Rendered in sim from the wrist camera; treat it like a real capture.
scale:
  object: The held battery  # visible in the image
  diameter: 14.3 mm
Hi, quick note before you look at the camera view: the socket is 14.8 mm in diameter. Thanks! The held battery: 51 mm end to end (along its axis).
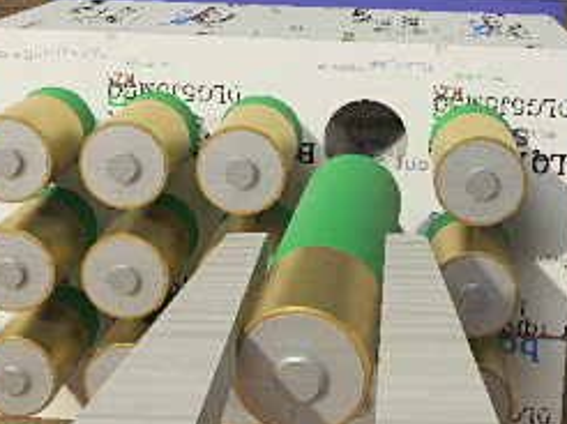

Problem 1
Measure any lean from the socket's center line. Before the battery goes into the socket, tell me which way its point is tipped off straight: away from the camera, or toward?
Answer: Toward
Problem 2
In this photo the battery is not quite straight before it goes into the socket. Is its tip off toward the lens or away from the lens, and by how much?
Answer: Toward the lens, 3°
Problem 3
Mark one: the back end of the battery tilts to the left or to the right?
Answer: left
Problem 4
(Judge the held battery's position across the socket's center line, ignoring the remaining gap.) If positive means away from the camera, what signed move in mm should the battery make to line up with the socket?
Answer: -2 mm
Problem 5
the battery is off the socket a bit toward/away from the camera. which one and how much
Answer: away, 2 mm
